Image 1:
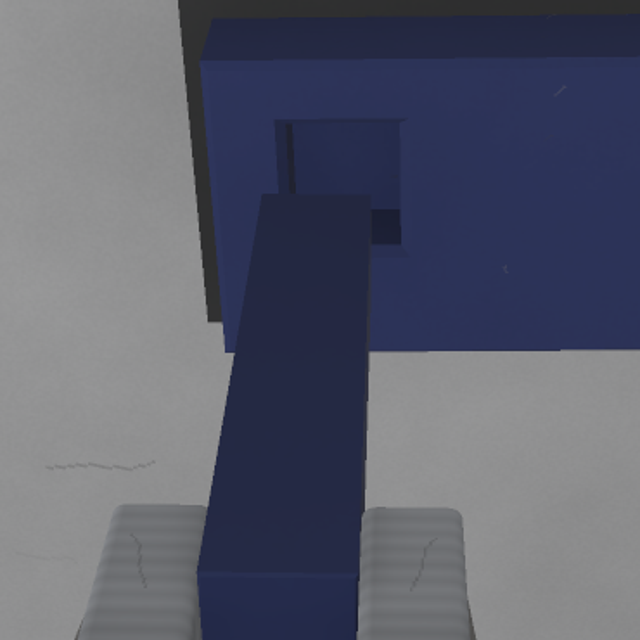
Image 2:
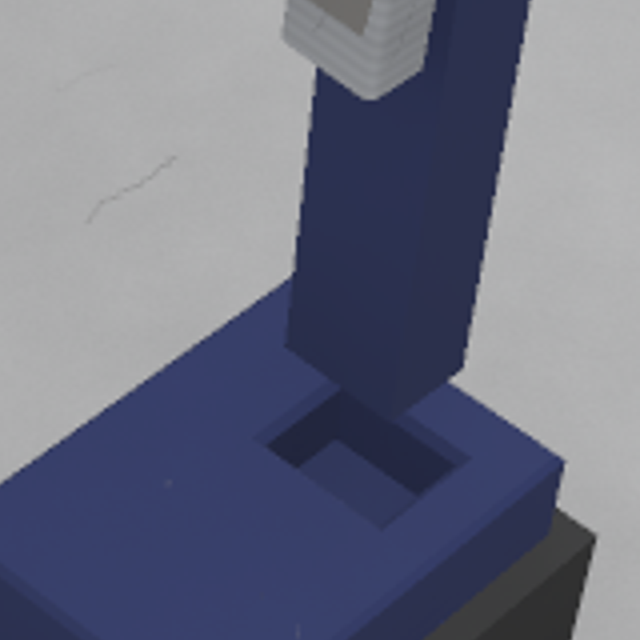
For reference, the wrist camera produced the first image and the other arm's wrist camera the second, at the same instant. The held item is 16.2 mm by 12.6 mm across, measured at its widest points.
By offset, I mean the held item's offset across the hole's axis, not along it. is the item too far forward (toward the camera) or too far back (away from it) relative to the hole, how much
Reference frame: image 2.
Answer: too far back, 3.5 mm
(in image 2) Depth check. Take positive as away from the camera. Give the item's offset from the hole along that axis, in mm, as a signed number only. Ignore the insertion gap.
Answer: +3.5
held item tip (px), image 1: (317, 252)
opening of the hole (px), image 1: (344, 190)
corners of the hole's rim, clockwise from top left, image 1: (284, 128), (399, 127), (401, 249), (291, 250)
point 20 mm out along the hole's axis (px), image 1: (338, 280)
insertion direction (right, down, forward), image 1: [0.01, -0.48, 0.88]
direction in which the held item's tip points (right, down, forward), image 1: [0.01, -0.48, 0.88]
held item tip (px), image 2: (373, 359)
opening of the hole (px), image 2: (361, 448)
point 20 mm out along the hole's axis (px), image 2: (379, 323)
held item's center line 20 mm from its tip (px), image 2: (393, 227)
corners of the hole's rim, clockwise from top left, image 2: (265, 438), (344, 379), (457, 458), (379, 520)
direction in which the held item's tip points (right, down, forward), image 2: [-0.08, 0.61, 0.79]
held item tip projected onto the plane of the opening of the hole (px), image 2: (363, 426)
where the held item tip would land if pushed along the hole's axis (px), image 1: (322, 205)
